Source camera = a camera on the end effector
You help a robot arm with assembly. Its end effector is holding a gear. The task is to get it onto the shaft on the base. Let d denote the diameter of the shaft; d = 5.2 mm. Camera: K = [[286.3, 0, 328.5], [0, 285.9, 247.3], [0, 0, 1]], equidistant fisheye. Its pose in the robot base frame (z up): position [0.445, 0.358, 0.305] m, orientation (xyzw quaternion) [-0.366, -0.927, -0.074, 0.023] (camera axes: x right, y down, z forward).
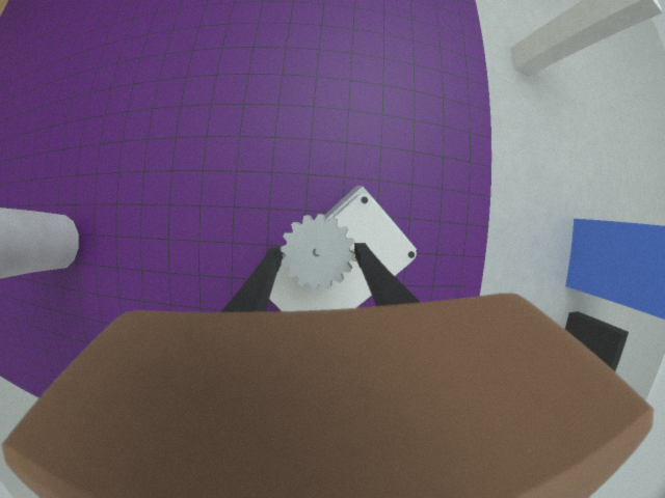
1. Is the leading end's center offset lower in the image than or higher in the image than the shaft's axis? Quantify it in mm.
higher, 9.5 mm
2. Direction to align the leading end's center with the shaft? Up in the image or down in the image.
down
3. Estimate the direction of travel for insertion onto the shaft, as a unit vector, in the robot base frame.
[-0.17, 0.00, -0.99]
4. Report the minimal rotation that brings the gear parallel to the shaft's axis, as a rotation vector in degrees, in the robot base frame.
[-10, 0, 2]
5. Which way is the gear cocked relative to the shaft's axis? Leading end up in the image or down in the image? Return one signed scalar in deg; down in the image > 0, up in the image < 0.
7.8
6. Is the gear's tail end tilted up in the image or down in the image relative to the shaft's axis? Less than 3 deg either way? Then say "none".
up
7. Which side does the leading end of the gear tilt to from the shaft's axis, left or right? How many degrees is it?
right, 6.5 deg
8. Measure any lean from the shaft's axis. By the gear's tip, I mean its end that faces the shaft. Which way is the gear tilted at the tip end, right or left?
Right
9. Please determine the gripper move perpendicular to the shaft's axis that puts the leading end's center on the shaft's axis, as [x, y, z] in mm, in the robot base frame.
[-12.3, 24.4, 2.1]
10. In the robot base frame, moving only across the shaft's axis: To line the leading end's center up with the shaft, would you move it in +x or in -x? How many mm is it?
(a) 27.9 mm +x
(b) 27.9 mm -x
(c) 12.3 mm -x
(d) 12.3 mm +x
c
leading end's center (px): (319, 251)
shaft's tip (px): (355, 258)
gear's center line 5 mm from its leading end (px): (318, 251)
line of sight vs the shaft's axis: 16.0 deg
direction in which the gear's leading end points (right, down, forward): [0.14, -0.10, 0.99]
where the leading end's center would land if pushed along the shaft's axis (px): (320, 245)
